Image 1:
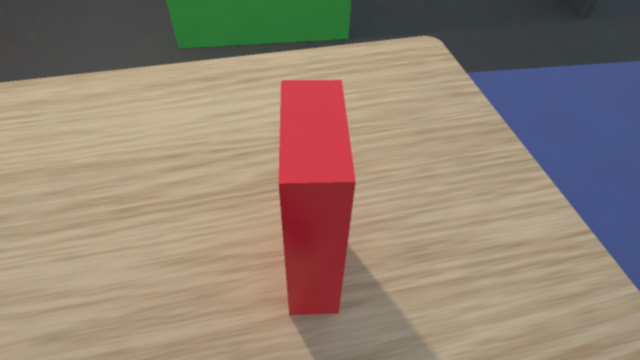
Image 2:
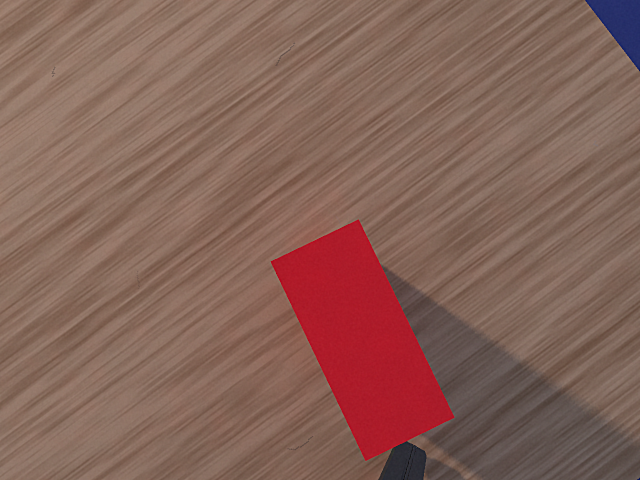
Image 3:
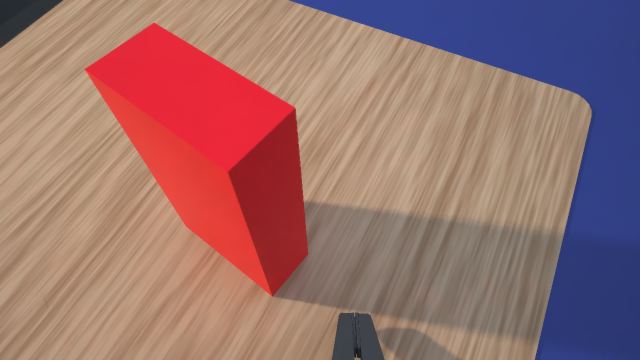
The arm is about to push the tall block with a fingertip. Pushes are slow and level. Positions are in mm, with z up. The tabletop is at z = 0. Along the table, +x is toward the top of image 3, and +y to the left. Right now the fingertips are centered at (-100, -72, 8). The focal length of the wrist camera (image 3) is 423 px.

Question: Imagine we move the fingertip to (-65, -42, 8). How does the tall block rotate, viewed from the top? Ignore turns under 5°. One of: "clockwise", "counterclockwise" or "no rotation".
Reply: counterclockwise

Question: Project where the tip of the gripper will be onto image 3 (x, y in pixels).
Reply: (277, 232)

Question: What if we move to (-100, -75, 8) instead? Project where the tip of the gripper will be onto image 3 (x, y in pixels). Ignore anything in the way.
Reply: (361, 317)

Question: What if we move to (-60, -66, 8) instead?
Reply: (335, 221)
